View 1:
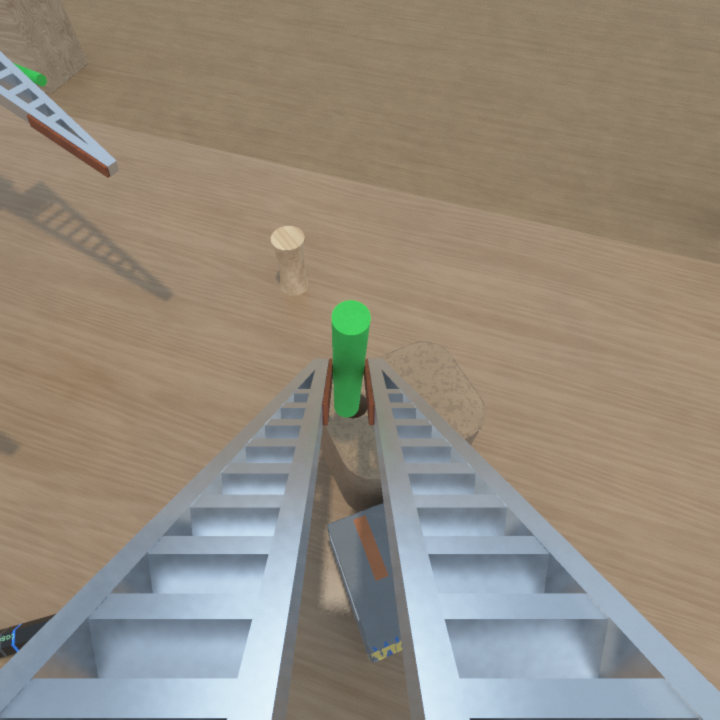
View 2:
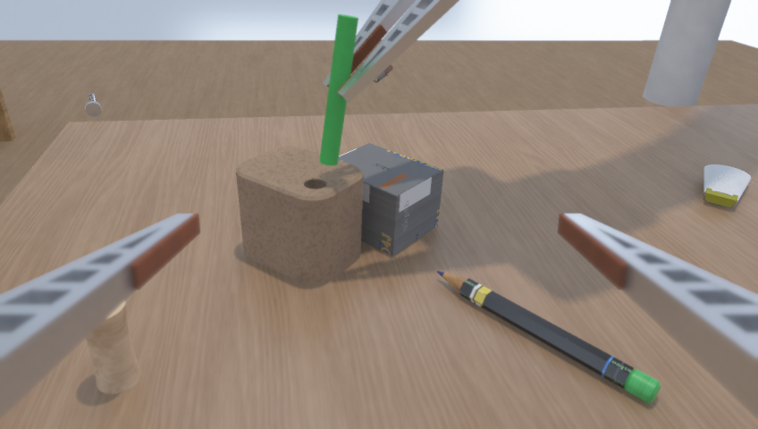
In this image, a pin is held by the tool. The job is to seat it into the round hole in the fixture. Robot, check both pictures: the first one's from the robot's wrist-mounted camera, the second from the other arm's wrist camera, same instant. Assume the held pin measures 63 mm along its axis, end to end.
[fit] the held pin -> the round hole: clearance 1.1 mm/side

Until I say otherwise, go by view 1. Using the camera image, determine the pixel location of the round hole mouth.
(353, 404)
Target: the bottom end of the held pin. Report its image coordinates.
(346, 405)
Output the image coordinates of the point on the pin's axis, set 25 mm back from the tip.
(347, 379)
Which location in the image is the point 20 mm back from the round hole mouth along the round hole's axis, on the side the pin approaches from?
(354, 377)
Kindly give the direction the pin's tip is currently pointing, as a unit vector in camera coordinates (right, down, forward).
[-0.02, 0.39, 0.92]
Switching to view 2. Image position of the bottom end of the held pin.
(328, 162)
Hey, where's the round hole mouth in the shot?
(315, 183)
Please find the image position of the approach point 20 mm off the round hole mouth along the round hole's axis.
(314, 142)
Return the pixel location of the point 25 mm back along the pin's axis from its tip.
(335, 108)
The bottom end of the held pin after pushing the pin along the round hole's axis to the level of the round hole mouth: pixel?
(328, 183)
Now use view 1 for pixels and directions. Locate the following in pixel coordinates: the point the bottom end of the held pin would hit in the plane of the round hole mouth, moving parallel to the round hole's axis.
(346, 418)
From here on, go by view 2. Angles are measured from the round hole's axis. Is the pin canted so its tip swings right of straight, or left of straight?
Left
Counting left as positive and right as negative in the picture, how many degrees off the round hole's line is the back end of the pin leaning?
-8°
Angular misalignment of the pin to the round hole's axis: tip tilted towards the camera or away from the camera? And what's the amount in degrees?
5° towards
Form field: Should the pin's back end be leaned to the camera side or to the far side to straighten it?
The back end should be leaned 5° to the camera side.
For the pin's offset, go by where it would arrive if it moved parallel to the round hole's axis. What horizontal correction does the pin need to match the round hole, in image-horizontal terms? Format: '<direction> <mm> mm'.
left 6.0 mm
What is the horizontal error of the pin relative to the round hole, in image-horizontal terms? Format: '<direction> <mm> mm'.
right 6.0 mm
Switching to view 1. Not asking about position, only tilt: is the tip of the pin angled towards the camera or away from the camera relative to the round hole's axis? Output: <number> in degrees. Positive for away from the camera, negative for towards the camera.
9
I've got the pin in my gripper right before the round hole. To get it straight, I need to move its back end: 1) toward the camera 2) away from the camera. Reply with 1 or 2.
2
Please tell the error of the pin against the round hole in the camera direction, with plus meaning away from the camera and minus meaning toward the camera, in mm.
-5.5 mm
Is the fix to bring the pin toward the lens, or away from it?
Away from the lens, 5.5 mm.
